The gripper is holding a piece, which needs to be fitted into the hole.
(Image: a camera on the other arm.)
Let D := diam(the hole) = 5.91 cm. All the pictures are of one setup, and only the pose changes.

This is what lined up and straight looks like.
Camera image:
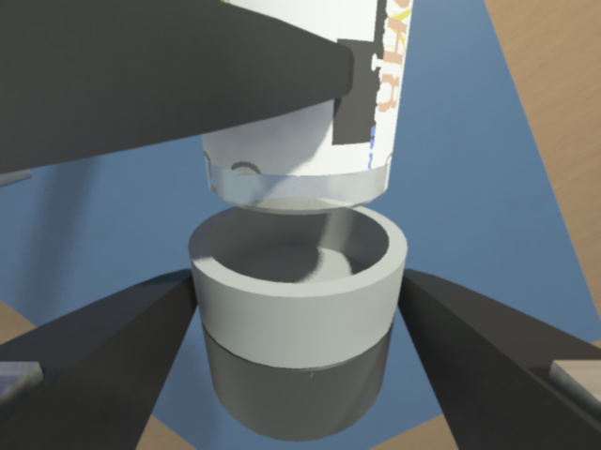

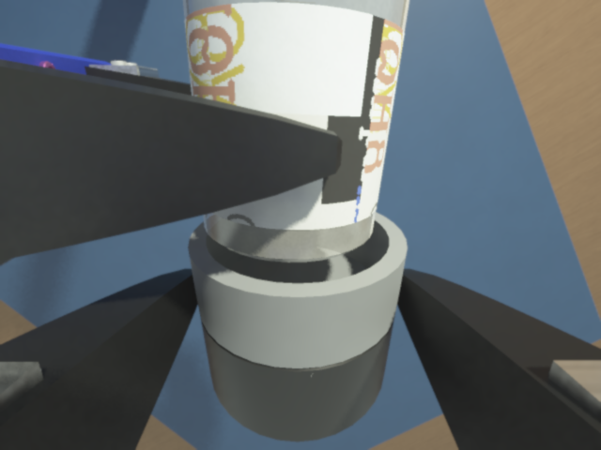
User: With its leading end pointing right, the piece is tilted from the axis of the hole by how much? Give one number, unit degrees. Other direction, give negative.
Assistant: -2
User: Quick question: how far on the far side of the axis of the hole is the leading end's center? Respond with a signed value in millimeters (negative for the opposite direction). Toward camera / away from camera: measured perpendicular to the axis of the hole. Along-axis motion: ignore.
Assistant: -0.3
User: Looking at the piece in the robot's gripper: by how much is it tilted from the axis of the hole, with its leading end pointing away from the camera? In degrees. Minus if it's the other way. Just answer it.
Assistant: -1
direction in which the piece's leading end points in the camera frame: [-0.05, 0.92, 0.40]
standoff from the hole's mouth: 2.7 mm

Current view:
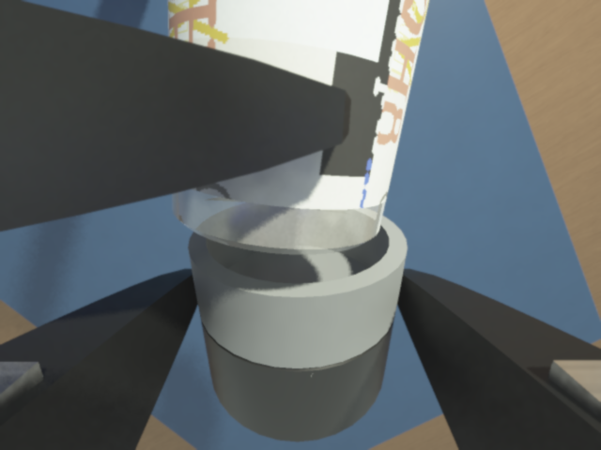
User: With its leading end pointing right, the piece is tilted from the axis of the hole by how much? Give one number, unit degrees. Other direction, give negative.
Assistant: -7
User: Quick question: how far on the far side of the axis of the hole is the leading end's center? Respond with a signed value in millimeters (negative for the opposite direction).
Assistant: -14.2
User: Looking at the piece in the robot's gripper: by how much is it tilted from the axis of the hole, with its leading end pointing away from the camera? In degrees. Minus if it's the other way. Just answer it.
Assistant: -6
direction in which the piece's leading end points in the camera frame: [-0.12, 0.94, 0.31]
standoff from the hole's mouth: 11.1 mm

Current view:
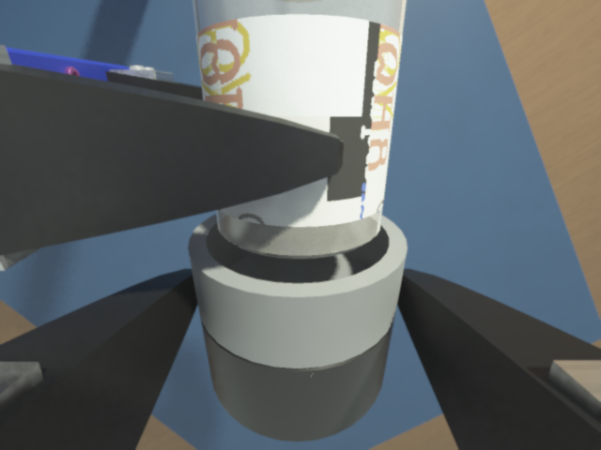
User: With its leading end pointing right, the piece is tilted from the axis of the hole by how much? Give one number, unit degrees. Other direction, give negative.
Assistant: 0
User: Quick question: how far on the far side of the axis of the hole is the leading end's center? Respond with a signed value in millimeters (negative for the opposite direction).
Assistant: +2.5
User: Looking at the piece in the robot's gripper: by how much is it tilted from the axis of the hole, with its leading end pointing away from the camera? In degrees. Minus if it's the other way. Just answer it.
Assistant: -3
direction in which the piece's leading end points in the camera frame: [0.00, 0.93, 0.37]
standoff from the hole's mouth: 1.3 mm

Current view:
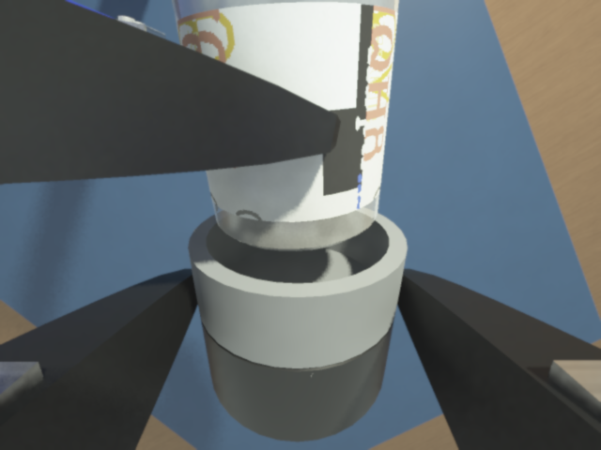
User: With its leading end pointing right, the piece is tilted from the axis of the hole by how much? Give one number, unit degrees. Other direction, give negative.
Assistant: +3
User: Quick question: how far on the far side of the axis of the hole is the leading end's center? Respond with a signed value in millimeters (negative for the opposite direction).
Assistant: +4.6
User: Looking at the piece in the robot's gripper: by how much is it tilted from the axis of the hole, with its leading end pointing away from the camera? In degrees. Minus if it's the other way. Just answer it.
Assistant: +4
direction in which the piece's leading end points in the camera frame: [0.04, 0.88, 0.48]
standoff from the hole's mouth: 5.3 mm

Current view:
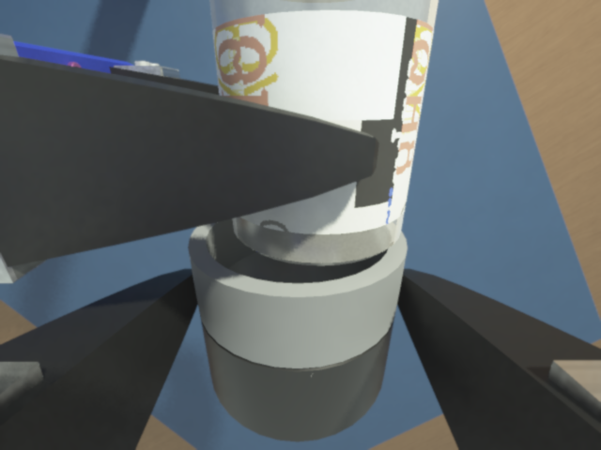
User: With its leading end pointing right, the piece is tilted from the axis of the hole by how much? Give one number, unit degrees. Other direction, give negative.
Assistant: 0
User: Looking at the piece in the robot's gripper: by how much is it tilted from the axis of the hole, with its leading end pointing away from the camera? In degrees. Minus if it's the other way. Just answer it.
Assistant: 0
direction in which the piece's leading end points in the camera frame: [0.00, 0.91, 0.41]
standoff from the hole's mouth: 2.0 mm
